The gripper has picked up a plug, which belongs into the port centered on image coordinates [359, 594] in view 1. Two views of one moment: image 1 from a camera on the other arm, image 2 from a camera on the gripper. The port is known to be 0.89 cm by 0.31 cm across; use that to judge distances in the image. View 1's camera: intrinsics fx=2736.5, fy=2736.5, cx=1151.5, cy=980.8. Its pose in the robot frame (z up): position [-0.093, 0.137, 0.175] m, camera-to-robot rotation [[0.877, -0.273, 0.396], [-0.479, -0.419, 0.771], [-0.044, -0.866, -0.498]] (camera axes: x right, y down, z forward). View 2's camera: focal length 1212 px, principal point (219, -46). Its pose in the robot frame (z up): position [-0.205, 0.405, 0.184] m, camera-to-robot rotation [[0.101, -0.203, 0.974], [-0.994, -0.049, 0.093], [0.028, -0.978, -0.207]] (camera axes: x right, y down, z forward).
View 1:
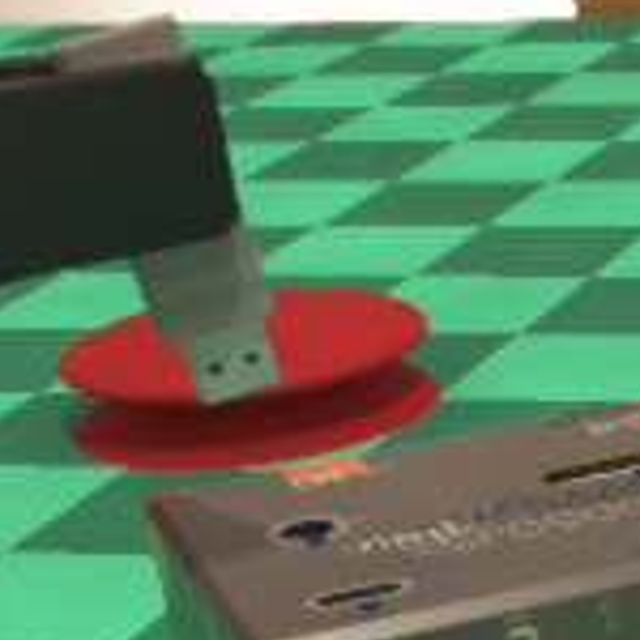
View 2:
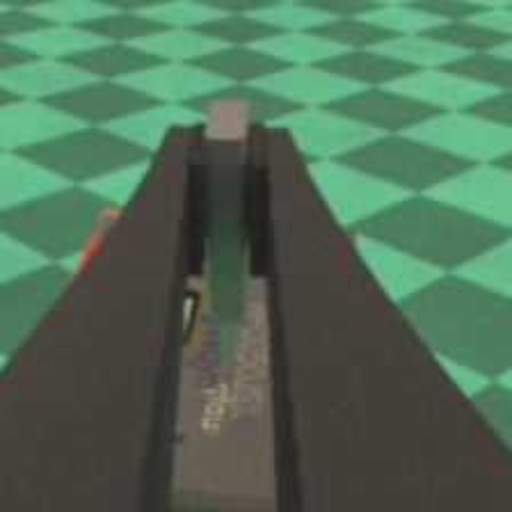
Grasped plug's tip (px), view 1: (242, 392)
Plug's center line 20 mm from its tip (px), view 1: (171, 195)
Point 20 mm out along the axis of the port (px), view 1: (321, 403)
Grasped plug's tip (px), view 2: (229, 344)
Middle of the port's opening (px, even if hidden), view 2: (297, 449)
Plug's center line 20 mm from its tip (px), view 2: (228, 221)
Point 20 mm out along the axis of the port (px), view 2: (302, 326)
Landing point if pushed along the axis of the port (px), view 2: (225, 466)
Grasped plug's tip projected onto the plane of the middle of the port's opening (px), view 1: (281, 575)
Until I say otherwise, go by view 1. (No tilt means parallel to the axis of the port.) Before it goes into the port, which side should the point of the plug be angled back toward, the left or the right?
It should be angled back toward the left.
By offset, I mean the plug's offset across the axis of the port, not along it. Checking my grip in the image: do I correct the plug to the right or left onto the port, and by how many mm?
Right, 7.2 mm
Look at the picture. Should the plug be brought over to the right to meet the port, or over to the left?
right
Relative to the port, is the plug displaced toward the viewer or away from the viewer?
Away from the viewer
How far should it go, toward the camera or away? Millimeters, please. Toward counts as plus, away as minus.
+9.1 mm
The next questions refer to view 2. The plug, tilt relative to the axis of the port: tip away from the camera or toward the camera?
Away
